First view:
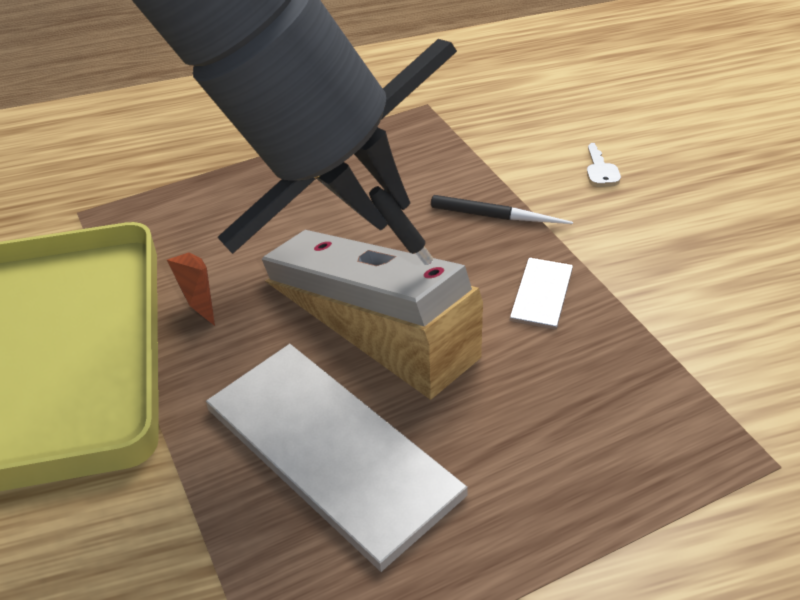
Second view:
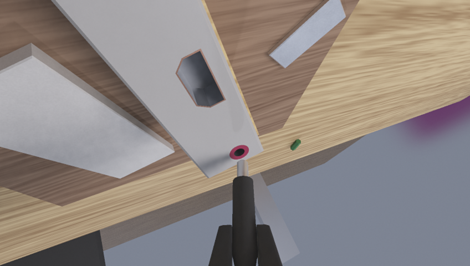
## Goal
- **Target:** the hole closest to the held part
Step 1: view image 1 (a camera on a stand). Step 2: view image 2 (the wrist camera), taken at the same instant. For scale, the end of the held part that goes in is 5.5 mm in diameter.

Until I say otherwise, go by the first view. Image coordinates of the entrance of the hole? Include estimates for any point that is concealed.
(433, 272)

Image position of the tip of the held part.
(429, 261)

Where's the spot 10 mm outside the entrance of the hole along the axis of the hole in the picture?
(428, 255)

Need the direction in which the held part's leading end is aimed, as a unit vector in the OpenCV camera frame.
[0.54, 0.65, 0.54]

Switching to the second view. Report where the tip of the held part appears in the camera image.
(242, 162)

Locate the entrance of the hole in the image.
(239, 152)

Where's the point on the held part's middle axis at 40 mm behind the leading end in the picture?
(244, 249)

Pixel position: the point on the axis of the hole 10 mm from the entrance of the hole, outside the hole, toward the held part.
(246, 167)

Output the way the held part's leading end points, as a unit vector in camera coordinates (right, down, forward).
[0.00, -0.72, 0.70]

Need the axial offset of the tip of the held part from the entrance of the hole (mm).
6.5 mm

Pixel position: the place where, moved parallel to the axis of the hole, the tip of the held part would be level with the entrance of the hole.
(238, 152)

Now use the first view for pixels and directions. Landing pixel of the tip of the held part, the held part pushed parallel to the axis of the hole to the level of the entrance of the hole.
(432, 273)
